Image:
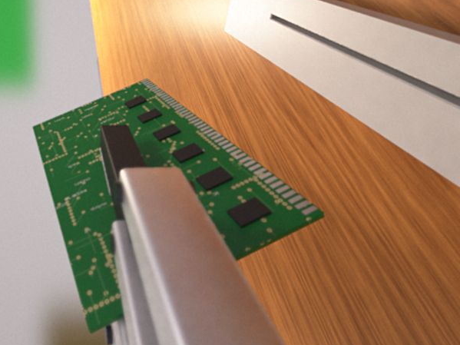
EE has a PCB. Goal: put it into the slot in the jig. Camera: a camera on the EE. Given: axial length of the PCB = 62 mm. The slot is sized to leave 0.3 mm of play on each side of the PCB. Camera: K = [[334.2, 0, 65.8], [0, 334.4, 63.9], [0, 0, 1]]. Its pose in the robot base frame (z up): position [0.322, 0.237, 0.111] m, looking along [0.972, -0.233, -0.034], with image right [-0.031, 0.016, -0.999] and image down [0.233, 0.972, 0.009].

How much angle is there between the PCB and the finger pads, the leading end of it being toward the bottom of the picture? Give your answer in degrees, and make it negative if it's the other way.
-18.7
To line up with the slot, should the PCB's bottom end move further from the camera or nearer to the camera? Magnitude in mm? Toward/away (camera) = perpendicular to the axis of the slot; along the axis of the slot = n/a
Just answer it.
Nearer, 12.1 mm
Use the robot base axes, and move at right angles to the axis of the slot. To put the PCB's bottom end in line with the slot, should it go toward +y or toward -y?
-y
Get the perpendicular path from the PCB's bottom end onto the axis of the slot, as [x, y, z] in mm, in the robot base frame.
[-15.7, -22.2, 0.0]
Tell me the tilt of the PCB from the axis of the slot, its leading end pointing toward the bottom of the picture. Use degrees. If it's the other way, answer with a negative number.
-21.7
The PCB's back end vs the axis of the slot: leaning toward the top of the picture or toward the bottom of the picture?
Down
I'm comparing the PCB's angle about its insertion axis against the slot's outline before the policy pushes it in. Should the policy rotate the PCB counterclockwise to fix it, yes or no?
No.
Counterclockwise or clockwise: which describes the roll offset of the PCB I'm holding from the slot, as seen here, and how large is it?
Counterclockwise, 4.0°.
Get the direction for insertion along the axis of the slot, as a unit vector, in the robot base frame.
[0.00, 0.00, -1.00]
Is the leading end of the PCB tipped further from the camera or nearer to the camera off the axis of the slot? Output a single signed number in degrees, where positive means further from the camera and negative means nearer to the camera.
2.5
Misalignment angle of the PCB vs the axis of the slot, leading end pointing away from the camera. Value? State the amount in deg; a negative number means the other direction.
2.5
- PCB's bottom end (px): [204, 123]
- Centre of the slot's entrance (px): [352, 53]
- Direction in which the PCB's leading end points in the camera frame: [0.92, -0.37, 0.10]
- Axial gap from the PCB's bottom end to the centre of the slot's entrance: 47.7 mm
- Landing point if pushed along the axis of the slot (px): [329, 121]
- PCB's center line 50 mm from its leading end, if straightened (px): [71, 125]
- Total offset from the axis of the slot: 27.2 mm
